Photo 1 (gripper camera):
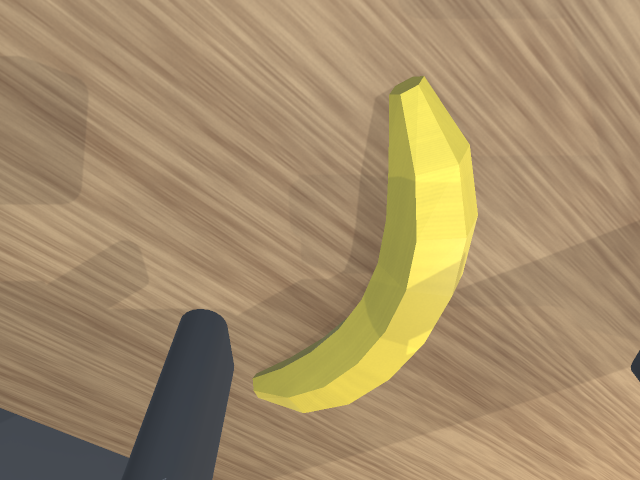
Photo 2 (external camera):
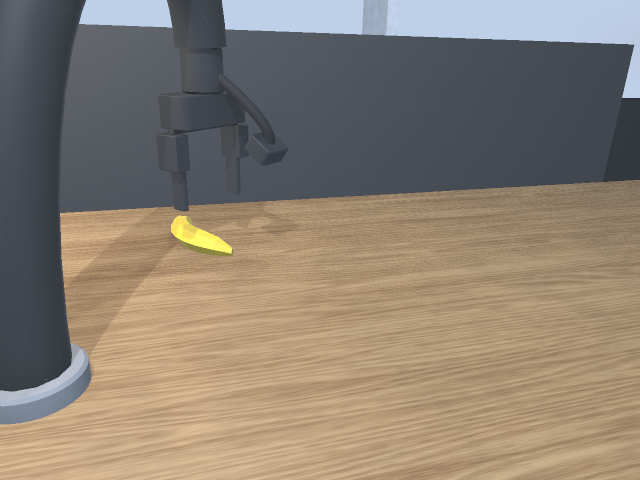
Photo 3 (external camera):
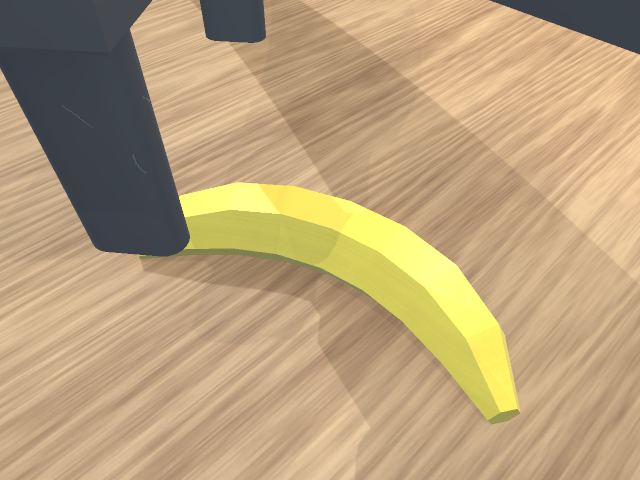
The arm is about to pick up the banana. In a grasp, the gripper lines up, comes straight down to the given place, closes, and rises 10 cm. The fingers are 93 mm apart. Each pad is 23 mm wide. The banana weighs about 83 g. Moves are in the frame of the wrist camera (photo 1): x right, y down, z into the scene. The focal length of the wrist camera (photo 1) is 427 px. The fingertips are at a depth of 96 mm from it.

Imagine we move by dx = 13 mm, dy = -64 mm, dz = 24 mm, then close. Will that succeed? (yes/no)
no

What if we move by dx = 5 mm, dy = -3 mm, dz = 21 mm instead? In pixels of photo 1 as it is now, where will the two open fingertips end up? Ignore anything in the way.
[265, 317] and [604, 315]

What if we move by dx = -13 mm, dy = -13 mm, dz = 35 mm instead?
[210, 275] and [514, 273]
